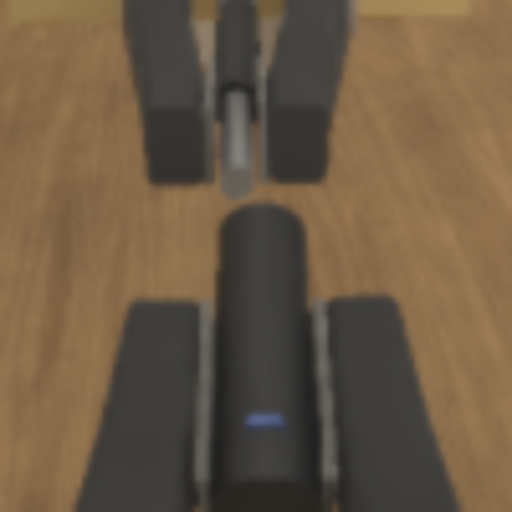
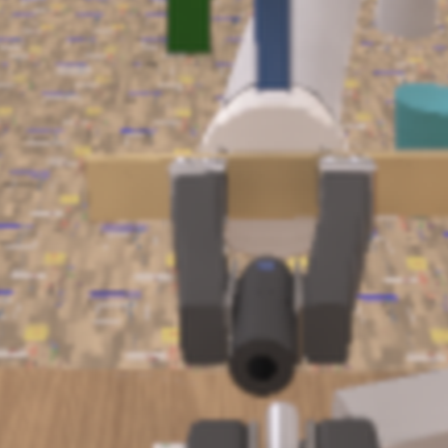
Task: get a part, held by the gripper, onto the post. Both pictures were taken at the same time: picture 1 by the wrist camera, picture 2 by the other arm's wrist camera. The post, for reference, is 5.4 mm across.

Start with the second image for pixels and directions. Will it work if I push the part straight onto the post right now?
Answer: Not yet. Tilt the part's back end 17 deg toward the viewer, pivoting on its leading end. Shift the part 3.5 mm to the right and 2.1 mm toward the viewer. Then slide it straight on.
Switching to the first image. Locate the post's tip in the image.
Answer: [236, 182]
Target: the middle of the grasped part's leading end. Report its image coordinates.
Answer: [261, 234]
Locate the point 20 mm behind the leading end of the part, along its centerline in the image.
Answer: [263, 338]
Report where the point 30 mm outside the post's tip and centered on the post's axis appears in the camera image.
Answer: [236, 273]
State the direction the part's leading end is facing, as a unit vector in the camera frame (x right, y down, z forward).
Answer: [-0.01, -0.58, 0.81]
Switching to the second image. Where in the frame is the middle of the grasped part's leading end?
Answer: [262, 368]
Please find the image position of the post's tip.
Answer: [281, 414]
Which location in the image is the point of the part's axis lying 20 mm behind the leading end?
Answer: [264, 326]
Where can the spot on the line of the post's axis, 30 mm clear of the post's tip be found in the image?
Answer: [280, 304]
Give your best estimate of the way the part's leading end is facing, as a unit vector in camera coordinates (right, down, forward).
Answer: [-0.01, 0.32, -0.95]
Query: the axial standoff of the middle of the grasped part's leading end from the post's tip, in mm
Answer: 14.1
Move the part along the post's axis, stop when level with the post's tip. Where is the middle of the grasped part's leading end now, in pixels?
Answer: [261, 423]
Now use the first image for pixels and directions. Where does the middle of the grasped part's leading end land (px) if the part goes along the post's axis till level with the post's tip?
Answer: [260, 195]
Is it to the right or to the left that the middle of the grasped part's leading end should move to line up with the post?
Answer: Left
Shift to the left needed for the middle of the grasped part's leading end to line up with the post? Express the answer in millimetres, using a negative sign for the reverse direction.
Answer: +3.5
